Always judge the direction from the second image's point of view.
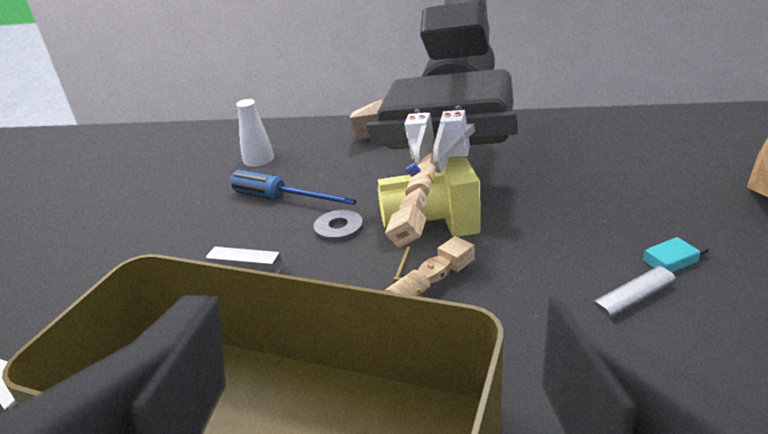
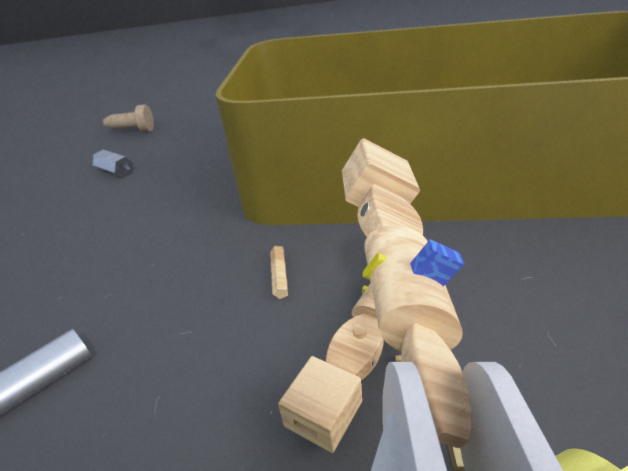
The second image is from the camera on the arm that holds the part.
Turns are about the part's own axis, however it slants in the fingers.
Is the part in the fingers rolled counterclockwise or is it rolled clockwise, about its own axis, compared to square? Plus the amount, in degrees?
28 degrees clockwise
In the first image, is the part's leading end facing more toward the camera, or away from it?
Toward
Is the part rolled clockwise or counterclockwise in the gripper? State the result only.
Clockwise
